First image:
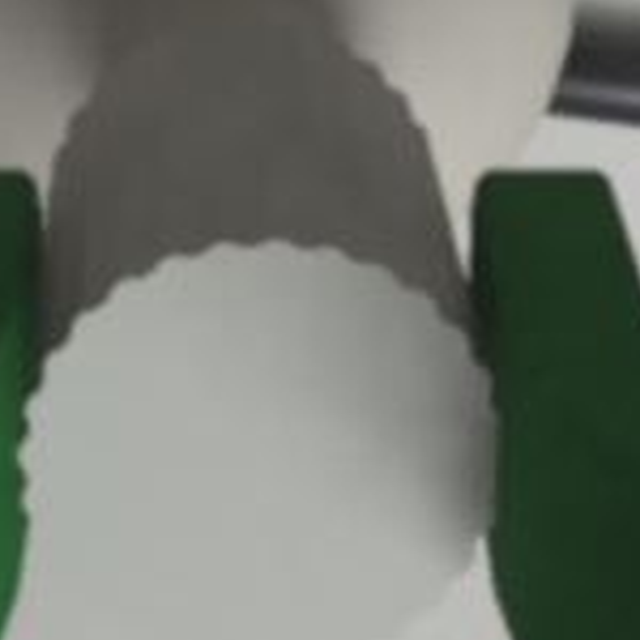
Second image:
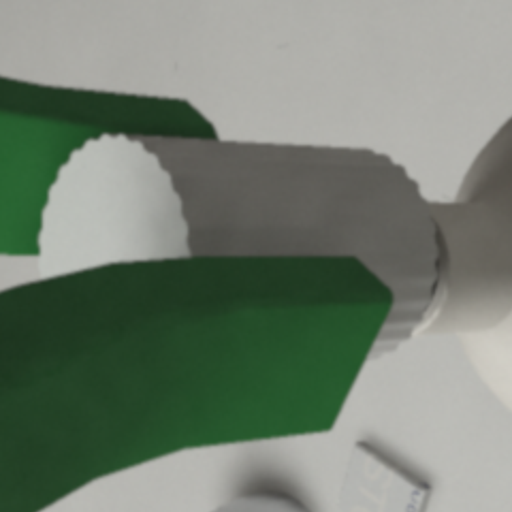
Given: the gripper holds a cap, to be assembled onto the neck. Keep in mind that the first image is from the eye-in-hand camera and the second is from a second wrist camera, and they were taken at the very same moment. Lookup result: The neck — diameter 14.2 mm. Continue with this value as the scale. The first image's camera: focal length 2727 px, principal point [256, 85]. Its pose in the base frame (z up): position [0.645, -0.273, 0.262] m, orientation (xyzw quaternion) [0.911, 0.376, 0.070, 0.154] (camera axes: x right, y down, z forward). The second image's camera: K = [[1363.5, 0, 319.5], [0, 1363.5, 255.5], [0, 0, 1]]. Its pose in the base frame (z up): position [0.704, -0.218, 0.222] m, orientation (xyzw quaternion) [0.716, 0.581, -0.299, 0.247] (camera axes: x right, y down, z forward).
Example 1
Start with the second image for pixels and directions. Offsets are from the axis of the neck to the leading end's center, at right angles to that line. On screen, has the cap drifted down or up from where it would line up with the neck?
Up
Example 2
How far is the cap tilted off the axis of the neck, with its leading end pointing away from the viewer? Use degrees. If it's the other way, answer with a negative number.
1
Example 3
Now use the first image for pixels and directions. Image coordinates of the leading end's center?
[244, 204]
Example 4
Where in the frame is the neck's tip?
[251, 186]
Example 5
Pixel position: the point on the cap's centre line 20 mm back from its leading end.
[255, 361]
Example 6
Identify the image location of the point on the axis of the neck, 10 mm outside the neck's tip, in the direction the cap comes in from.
[253, 255]
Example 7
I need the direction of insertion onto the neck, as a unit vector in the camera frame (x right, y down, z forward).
[-0.01, -0.33, 0.94]
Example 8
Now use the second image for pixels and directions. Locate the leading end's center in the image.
[356, 254]
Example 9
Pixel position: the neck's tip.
[396, 269]
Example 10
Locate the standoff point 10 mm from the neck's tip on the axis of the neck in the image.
[328, 270]
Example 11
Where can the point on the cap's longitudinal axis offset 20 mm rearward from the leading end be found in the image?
[204, 258]
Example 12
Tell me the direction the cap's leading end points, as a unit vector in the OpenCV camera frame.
[0.70, -0.02, 0.71]
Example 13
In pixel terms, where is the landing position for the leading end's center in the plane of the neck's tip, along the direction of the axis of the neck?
[399, 254]
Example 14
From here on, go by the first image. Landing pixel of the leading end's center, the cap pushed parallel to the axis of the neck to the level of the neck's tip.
[243, 161]
